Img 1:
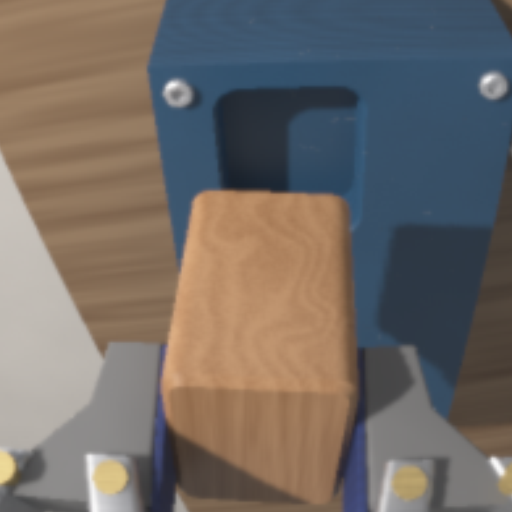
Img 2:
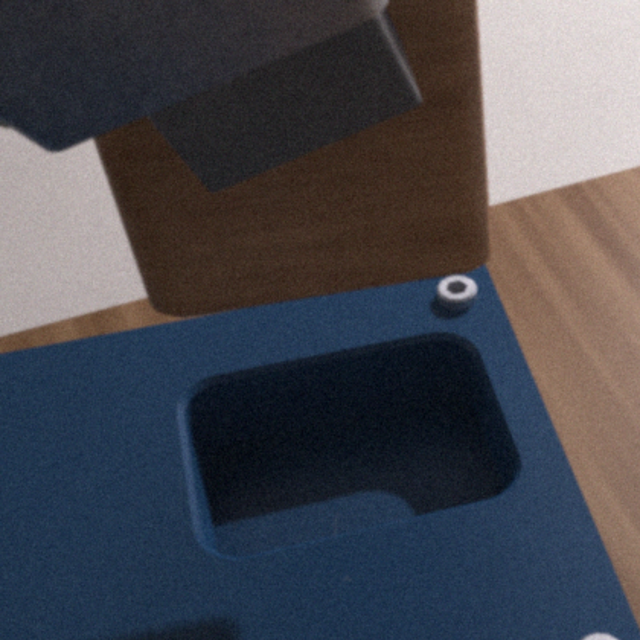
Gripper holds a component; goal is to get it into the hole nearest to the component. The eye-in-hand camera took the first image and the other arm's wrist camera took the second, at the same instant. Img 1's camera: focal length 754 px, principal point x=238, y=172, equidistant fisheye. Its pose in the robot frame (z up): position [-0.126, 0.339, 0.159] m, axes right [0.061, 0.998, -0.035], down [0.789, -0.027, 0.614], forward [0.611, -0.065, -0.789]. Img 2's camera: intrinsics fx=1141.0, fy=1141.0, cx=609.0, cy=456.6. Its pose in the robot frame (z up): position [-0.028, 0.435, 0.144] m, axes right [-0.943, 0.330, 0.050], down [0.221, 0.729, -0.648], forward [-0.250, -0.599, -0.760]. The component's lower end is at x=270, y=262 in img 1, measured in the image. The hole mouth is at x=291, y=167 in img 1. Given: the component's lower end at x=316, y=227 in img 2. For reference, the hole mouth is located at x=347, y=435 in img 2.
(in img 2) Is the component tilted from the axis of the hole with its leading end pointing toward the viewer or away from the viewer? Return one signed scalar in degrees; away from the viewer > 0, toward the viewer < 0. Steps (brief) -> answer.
Leading end at x=316, y=227
10 mm back along its center line: x=300, y=144
If it were straight, that would be at x=301, y=146
The difference has a component of 2.3 px away from the viewer
At about 5.9 px/mm, that's 2.3 / 5.9 = 0.4 mm
Its rear end leans asin(0.4 / 10) = 2° that way, so its leading end points toward the viewer
Answer: -2
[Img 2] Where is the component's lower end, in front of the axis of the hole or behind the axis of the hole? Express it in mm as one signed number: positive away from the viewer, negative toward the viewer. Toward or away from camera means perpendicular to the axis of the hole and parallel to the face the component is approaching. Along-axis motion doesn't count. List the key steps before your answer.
Img 2: leading end at x=316, y=227, hole at x=347, y=435
Img 1: leading end at x=270, y=262, hole at x=291, y=167
Let g be the gap along the axis, d the offset away from img 2's camera, and s the offset to the right in img 2
s ≈ 0.8 mm
In img 2 it looks 22.1 mm out along the axis: 0.67 g + 0.74 d = 22.1
In img 1 it looks -4.2 mm across the axis (right is positive): -1.0 d + 0.07 s = -4.2
Solving: g = 28.3 mm, d = 4.3 mm
Answer: +4.3
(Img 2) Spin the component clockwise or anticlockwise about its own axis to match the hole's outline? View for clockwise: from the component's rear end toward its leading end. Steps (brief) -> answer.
Across its leading end, its midline runs from x=161, y=250 to x=462, y=206
Matched to the hole, that would run from x=162, y=255 to x=461, y=202
So it's rolled about 3° clockwise
Answer: anticlockwise
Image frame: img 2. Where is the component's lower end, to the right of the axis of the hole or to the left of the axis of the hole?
right
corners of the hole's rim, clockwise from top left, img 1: x=214, y=93, x=364, y=88, x=357, y=232, x=228, y=236
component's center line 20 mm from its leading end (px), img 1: x=264, y=354
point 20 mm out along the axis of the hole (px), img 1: x=293, y=234
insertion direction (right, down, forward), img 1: [0.03, -0.61, 0.79]
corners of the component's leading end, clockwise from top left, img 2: x=158, y=188, x=442, y=149, x=485, y=270, x=165, y=321
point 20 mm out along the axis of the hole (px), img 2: x=324, y=313
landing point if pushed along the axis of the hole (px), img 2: x=349, y=409
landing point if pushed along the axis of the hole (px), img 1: x=270, y=164
